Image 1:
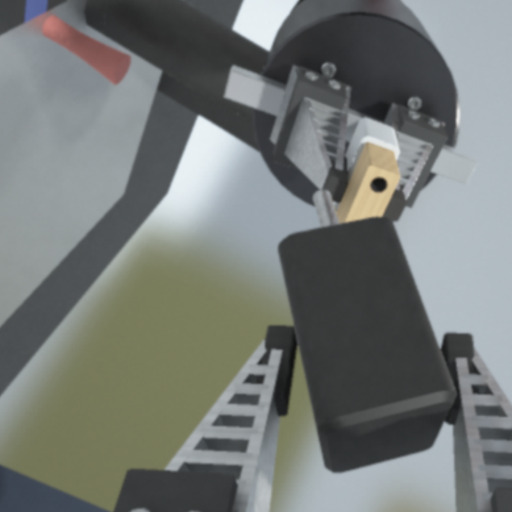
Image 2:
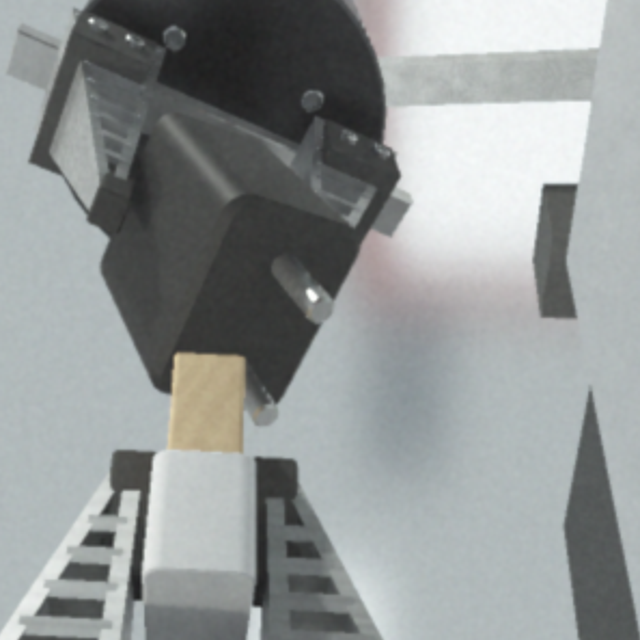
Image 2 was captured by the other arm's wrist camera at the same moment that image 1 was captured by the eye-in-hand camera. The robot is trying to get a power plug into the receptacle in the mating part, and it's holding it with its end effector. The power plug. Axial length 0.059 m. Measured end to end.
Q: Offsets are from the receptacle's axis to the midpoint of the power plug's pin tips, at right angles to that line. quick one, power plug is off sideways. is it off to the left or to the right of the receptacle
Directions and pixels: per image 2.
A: to the right
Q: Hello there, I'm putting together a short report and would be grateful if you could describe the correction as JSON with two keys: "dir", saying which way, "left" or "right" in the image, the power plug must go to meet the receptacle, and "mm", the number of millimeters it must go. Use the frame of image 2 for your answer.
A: {"dir": "left", "mm": 12.6}
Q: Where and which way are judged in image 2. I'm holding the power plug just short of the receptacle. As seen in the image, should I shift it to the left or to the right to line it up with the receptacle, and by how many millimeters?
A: To the left, 12.6 mm
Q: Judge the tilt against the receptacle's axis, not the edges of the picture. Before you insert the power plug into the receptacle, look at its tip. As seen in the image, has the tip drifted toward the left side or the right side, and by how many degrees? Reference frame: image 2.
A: The right side, 20.2 degrees
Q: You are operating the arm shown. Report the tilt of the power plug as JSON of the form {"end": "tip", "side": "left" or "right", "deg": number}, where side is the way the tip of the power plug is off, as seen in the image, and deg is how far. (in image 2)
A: {"end": "tip", "side": "right", "deg": 20.2}
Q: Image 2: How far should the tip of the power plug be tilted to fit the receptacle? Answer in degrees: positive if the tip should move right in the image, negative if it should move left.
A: -20.2°
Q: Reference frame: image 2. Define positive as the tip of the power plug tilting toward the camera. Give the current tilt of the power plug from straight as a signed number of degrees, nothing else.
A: 14.3
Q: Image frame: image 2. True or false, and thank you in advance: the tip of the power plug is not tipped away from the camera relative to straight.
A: True
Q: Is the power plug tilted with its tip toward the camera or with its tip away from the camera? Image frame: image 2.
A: It's tilted 14.3° with its tip toward the camera.
